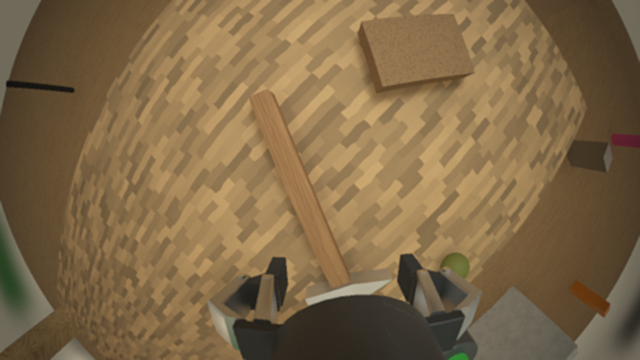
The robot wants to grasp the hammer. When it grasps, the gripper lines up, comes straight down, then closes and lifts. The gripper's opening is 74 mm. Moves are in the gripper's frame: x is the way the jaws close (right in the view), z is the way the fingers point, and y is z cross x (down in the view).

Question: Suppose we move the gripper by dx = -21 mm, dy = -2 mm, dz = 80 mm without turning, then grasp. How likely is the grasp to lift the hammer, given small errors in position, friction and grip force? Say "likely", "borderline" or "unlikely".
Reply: borderline

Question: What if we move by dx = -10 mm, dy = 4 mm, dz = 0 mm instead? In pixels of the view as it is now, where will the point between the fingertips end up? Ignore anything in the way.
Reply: (328, 277)

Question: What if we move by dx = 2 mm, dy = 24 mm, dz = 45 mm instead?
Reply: (341, 268)

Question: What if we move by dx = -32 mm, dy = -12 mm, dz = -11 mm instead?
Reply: (291, 264)

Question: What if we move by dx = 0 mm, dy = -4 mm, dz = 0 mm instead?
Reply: (343, 266)

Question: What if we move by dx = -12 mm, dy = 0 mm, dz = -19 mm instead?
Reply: (324, 288)

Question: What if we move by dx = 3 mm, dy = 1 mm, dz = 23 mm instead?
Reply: (345, 257)

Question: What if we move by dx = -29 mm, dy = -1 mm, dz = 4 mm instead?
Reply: (299, 268)

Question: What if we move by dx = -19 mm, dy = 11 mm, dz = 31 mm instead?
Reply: (317, 263)
